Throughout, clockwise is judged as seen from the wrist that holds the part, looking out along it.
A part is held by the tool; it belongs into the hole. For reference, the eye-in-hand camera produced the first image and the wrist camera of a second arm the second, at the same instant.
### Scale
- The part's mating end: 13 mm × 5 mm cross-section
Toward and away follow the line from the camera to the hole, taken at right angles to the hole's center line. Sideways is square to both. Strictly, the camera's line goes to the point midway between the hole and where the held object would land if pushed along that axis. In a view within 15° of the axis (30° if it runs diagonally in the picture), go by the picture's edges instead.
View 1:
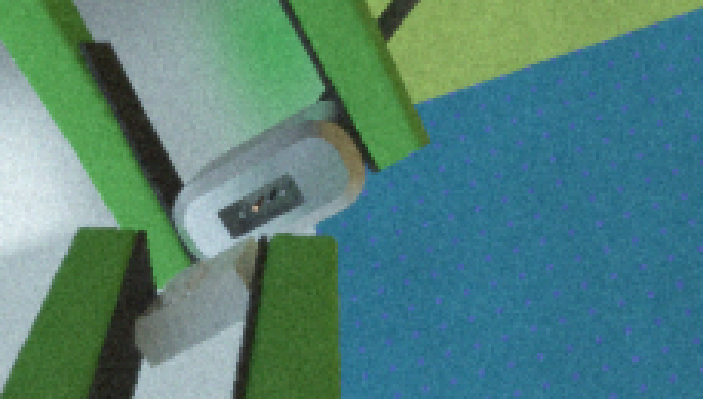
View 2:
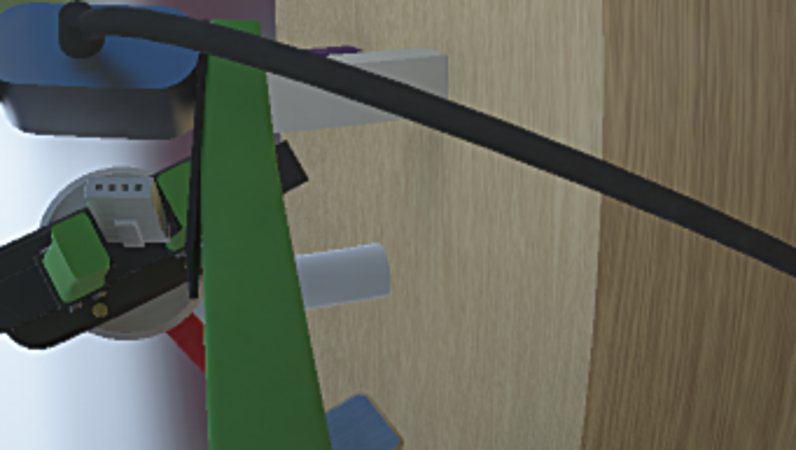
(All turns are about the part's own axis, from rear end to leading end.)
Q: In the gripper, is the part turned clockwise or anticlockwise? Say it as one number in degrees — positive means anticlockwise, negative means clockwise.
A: 31
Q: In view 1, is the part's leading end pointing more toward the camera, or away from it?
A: Away
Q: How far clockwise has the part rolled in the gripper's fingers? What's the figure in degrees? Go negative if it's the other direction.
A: -31
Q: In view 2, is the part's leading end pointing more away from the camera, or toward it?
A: Toward
